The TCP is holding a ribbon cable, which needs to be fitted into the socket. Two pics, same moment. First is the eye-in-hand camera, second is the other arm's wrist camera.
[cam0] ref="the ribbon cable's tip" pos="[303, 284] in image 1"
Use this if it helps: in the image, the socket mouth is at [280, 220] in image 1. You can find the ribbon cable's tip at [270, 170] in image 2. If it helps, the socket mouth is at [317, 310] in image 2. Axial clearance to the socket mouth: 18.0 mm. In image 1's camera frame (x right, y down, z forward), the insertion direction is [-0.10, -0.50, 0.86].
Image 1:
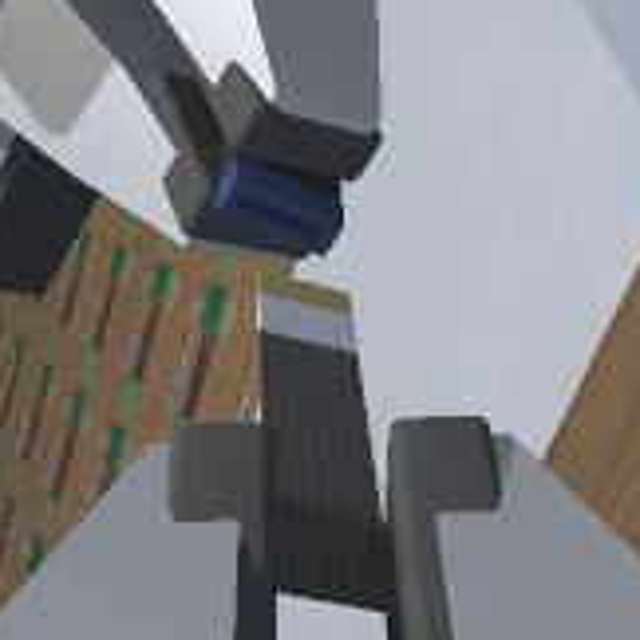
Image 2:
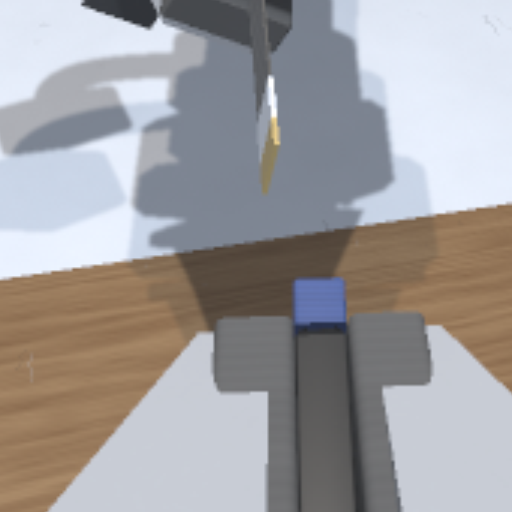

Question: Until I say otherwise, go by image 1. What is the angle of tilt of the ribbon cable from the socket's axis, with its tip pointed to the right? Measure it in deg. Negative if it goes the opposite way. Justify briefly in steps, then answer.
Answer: Tip at [303, 284]
30 mm back along its center line: [322, 495]
If it were straight, that would be at [309, 513]
The difference has a component of 13.0 px to the right
At about 13.37 px/mm, that's 13.0 / 13.37 = 1.0 mm
Its rear end leans asin(1.0 / 30) = 2° that way, so its tip points to the left
Answer: -2

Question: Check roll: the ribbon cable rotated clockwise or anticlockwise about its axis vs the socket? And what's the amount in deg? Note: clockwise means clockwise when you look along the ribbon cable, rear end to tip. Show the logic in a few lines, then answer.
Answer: Across its tip, its midline runs from [257, 272] to [348, 295]
Matched to the socket, that would run from [260, 266] to [345, 301]
So it's rolled about 9° anticlockwise
Answer: anticlockwise, 9 degrees

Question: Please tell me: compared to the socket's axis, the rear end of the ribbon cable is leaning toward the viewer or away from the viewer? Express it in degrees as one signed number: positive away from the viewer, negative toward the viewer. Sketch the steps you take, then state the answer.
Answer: Tip at [303, 284]
30 mm back along its center line: [322, 495]
If it were straight, that would be at [309, 513]
The difference has a component of 16.4 px toward the viewer
At about 9.75 px/mm, that's 16.4 / 9.75 = 1.7 mm
Its rear end leans asin(1.7 / 30) = 3° that way, so its tip points away from the viewer
Answer: -3

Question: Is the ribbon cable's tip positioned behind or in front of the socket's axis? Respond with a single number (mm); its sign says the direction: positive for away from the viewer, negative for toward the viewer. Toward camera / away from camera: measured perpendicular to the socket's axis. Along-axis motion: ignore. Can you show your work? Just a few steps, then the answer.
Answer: Image 1: tip at [303, 284], socket at [280, 220]
Image 2: tip at [270, 170], socket at [317, 310]
Let g be the gap along the axis, d the offset away from image 1's camera, and s the offset to the right in image 1
s ≈ 2.2 mm
In image 1 it looks 6.1 mm out along the axis: 0.54 g + 0.84 d - 0.01 s = 6.1
In image 2 it looks 15.8 mm out along the axis: 0.87 g - 0.25 d - 0.42 s = 15.8
Solving: g = 18.0 mm, d = -4.3 mm
Answer: -4.3

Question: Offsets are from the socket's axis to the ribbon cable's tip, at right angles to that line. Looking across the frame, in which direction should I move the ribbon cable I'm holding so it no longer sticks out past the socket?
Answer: To the left.

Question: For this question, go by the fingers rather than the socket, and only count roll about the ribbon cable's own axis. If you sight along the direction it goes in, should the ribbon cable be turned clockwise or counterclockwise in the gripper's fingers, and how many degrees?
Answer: Counterclockwise, 19 degrees
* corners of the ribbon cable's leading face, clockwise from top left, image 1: [258, 269], [349, 292], [347, 298], [256, 275]
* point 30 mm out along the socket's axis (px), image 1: [280, 400]
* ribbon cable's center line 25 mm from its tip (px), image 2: [257, 14]
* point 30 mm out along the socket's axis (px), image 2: [309, 89]
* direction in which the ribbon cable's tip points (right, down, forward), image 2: [0.14, 0.76, -0.63]
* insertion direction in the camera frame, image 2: [0.08, 0.77, -0.64]
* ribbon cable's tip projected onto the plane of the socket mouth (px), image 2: [271, 312]
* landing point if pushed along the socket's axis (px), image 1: [300, 187]

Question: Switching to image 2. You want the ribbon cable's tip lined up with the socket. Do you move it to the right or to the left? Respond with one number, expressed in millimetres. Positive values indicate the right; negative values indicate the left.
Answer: +4.7

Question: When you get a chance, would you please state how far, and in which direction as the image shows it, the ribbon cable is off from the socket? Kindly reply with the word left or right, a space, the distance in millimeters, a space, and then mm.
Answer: left 4.7 mm
